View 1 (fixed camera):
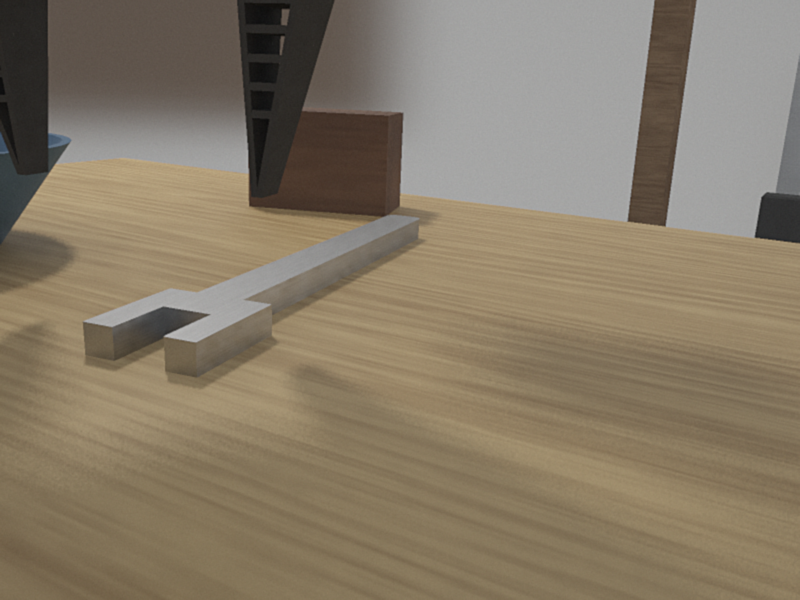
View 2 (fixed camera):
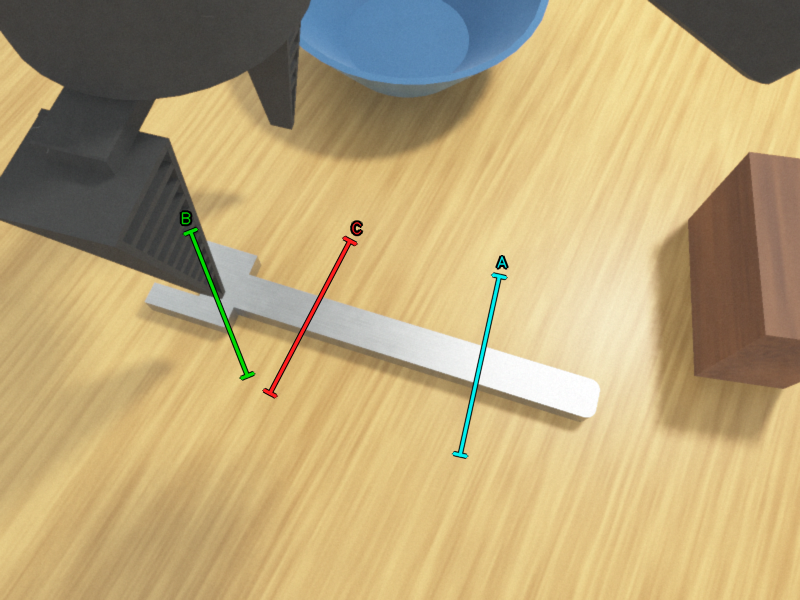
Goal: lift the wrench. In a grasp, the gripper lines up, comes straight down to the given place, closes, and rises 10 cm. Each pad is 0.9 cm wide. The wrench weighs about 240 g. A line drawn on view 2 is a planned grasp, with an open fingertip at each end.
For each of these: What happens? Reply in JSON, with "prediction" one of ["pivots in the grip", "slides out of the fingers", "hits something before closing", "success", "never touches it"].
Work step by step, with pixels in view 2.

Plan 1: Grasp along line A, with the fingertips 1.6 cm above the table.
Open fingertips: (460, 454) and (499, 276)
Way in: clear.
Between the pads: nothing. They close 0.7 cm short of it.
Answer: {"prediction": "never touches it"}
